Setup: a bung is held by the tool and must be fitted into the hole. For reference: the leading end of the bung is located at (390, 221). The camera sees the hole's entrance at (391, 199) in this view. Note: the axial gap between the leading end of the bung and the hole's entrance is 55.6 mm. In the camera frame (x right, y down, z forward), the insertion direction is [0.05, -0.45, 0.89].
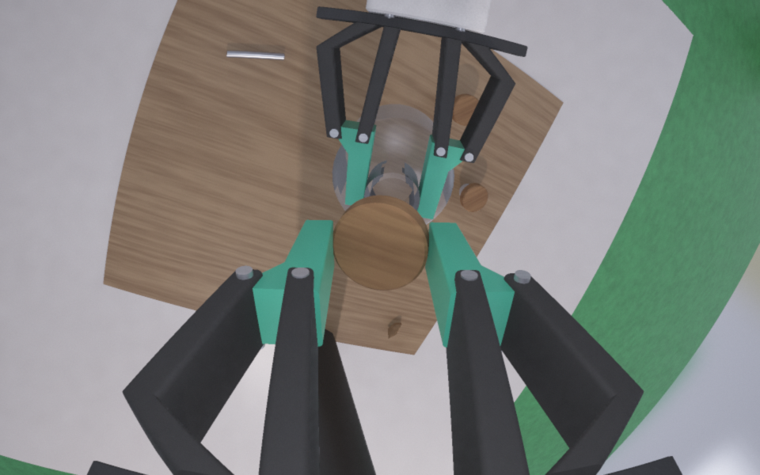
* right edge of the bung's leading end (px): (413, 223)
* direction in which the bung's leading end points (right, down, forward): [0.18, -0.42, 0.89]
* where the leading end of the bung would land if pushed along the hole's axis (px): (392, 177)
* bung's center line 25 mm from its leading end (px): (378, 249)
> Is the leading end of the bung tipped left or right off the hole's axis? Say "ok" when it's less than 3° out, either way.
right
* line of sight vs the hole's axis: 21.2°
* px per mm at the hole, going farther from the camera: 1.7
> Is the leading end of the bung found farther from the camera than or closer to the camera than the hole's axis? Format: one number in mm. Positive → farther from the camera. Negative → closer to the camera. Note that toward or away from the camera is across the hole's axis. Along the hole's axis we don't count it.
-12.4
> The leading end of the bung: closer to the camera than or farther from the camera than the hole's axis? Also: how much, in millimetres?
closer, 12.4 mm
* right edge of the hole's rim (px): (414, 200)
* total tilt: 7.7°
